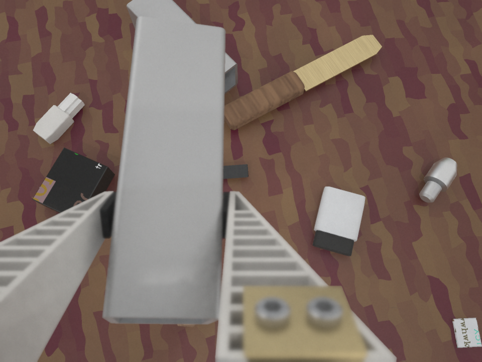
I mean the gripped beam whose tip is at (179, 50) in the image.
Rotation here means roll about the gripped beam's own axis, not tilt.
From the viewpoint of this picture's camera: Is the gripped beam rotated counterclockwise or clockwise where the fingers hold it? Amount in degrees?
Clockwise, 11 degrees
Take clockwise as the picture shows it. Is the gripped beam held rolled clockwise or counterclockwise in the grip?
Clockwise
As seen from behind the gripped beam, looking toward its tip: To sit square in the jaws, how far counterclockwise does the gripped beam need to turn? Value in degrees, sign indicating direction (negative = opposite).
11
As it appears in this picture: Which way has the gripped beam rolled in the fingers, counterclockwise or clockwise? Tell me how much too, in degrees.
Clockwise, 11 degrees
